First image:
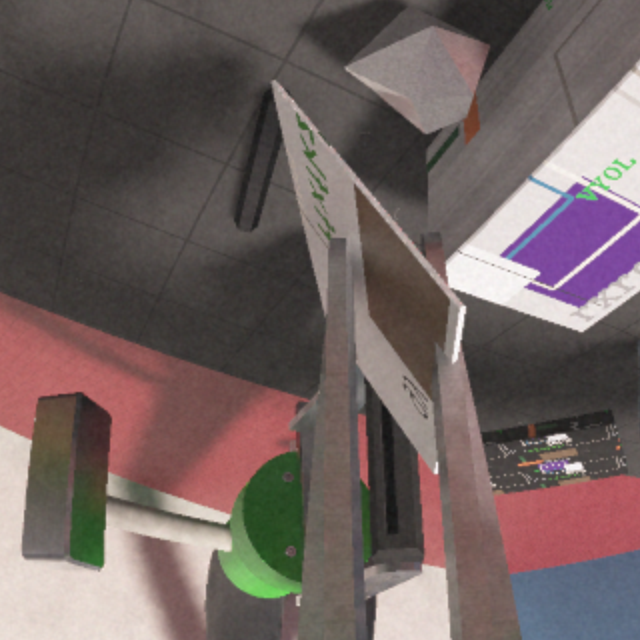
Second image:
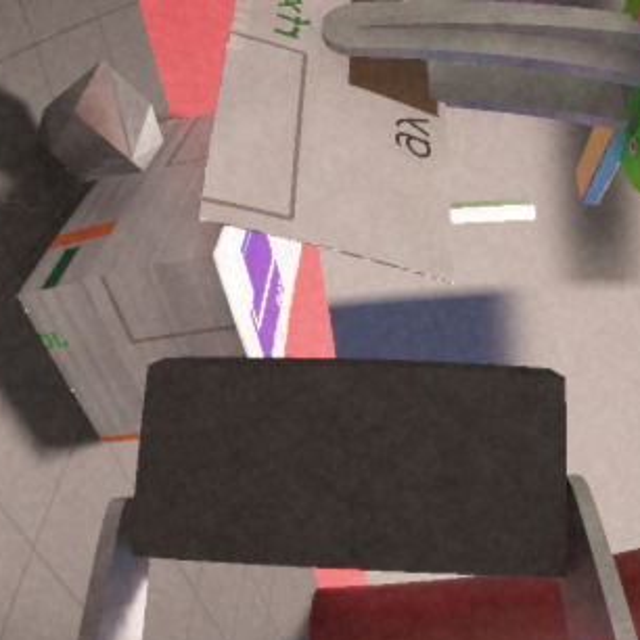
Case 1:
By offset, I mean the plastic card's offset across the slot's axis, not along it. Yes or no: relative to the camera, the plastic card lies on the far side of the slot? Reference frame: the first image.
Yes
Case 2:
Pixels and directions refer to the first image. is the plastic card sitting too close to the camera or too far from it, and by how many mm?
too far from the camera, 6.8 mm
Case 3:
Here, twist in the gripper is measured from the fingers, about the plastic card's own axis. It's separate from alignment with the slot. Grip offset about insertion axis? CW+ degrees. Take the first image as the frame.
-30°
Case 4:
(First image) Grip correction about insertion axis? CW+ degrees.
+30°
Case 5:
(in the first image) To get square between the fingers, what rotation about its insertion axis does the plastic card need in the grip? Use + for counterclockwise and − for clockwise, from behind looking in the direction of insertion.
-30°
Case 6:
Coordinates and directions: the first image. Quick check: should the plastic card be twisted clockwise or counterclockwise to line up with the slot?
clockwise
